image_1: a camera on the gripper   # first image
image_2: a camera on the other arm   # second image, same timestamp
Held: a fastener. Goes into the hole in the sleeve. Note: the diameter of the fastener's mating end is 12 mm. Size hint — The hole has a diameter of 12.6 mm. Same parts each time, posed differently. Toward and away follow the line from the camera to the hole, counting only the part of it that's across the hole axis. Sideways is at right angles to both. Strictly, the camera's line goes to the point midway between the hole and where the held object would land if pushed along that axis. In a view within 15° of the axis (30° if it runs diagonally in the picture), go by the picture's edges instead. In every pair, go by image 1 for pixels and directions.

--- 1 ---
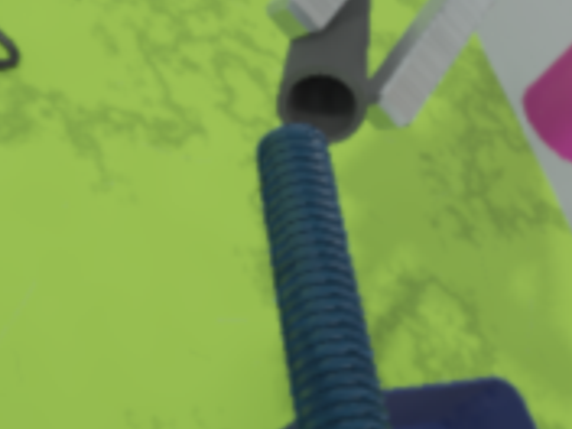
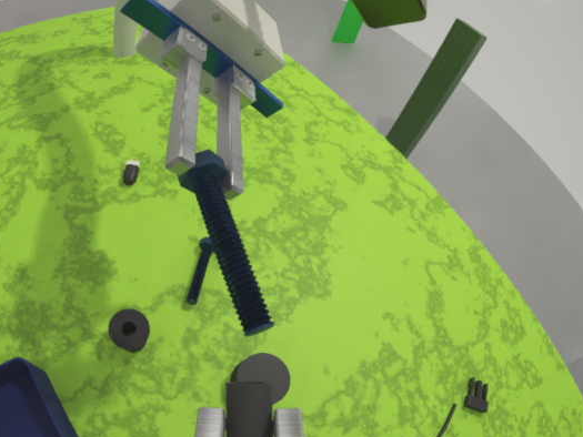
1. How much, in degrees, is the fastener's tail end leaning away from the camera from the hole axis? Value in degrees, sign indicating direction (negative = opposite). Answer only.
15
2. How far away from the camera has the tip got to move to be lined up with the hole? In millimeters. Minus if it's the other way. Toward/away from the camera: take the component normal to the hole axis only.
1.7
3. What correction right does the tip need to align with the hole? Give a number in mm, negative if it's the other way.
3.8
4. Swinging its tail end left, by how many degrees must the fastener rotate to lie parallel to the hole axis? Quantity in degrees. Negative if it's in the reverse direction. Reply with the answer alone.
14
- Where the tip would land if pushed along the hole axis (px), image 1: (300, 94)

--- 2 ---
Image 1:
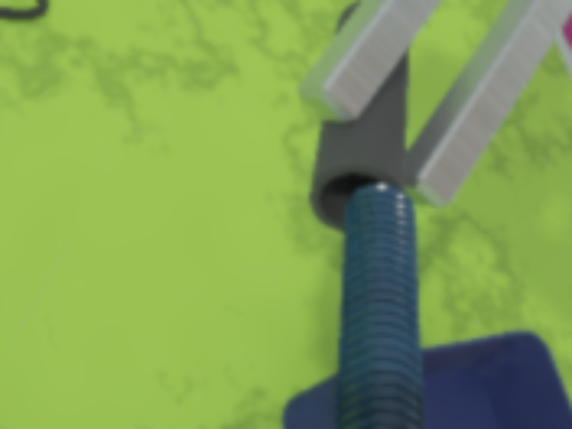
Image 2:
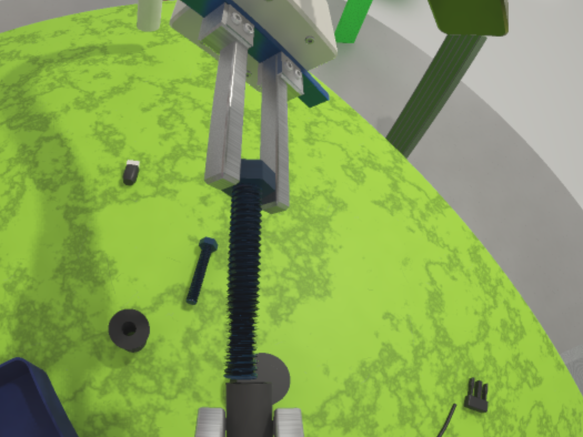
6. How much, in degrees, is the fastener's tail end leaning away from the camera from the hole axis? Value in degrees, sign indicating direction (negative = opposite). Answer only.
-5
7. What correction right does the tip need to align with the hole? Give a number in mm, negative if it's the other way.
-4.1
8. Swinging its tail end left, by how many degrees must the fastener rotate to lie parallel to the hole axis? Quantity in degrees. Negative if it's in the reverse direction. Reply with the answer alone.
2
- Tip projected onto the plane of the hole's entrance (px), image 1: (380, 202)

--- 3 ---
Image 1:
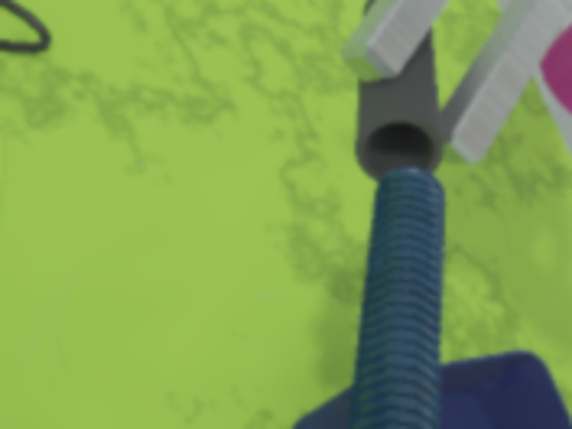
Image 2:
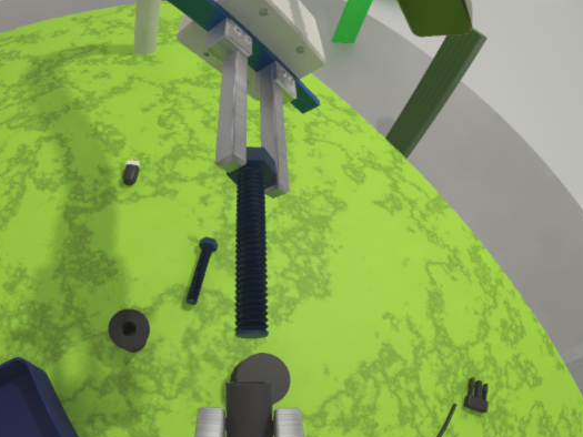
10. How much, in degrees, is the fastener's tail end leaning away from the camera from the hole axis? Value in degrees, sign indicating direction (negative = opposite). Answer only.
3
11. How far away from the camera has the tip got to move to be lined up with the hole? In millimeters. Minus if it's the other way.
2.7
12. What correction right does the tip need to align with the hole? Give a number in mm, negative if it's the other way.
-1.7
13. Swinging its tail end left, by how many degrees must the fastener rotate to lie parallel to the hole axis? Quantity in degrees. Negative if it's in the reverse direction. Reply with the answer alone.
-4
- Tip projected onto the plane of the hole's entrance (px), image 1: (408, 138)

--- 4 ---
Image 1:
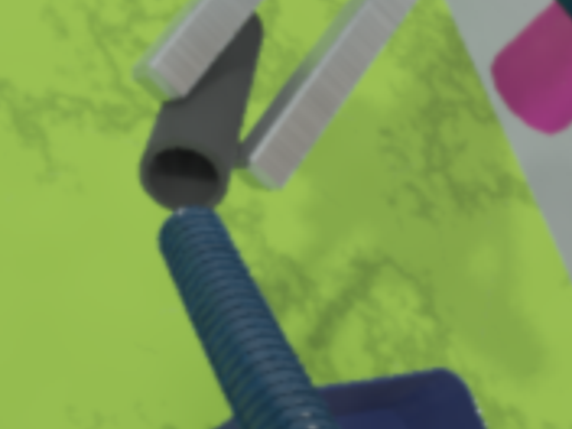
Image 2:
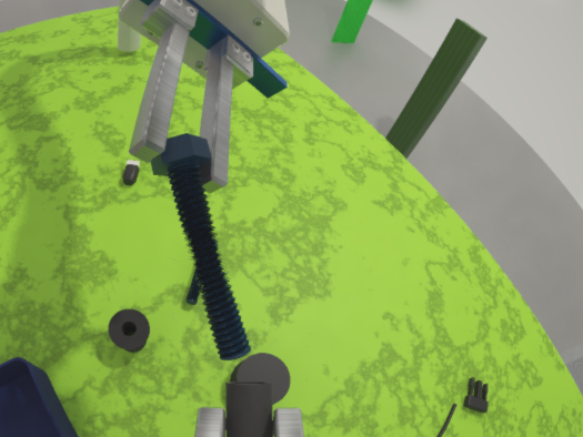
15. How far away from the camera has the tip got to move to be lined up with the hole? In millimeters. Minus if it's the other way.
-2.9
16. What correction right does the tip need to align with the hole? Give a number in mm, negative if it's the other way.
-3.6
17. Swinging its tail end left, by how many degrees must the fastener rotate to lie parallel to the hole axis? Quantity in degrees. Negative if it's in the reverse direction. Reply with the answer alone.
24
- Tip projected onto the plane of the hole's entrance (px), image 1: (199, 196)
